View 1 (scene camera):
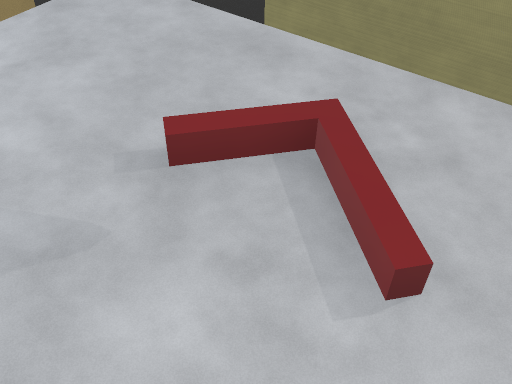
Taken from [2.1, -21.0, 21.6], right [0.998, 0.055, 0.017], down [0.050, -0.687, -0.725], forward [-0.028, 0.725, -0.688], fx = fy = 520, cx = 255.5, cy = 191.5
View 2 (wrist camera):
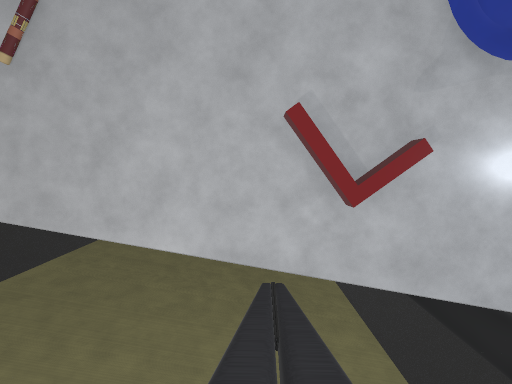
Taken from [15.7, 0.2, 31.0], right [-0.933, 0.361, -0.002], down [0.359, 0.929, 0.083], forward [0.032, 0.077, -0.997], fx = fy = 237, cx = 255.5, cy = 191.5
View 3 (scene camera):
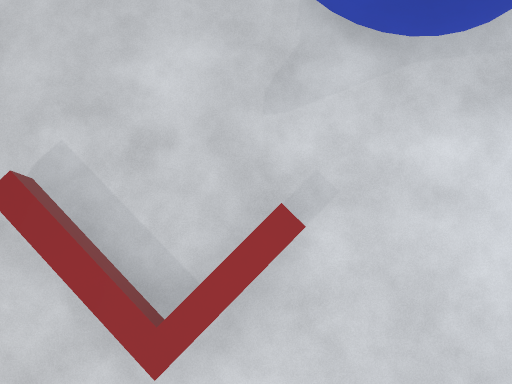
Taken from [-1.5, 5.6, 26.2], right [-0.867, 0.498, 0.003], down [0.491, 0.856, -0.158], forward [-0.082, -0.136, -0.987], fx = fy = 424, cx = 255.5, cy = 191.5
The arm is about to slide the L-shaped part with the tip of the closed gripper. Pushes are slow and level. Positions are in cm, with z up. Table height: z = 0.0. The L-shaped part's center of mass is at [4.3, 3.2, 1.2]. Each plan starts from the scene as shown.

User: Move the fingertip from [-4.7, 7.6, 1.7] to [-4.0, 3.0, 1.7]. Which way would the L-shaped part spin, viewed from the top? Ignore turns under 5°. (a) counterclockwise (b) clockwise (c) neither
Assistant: a

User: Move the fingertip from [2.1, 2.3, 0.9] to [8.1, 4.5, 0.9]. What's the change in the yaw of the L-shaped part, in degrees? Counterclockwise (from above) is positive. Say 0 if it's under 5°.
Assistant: 0
